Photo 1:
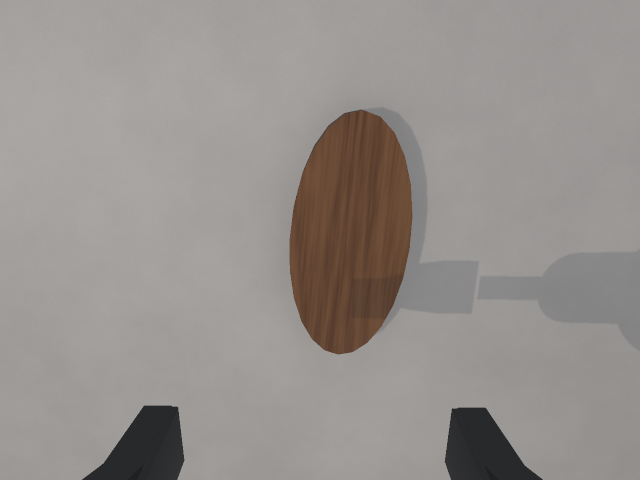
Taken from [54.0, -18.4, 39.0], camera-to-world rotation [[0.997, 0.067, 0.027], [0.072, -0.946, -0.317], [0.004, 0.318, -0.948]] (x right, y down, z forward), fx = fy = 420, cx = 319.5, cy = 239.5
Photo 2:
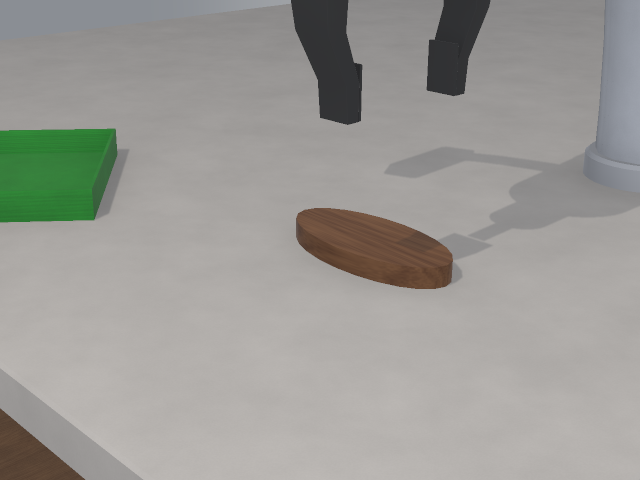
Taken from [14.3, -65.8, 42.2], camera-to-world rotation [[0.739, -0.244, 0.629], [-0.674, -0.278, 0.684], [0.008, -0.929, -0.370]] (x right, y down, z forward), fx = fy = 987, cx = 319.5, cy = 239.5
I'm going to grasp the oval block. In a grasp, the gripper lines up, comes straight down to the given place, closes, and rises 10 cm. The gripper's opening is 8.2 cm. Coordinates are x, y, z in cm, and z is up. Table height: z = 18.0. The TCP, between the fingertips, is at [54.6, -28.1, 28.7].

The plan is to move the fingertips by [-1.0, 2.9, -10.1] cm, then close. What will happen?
A finger hits the oval block on the way in.

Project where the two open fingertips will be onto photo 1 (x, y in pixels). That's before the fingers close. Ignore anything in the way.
[220, 239] and [379, 240]
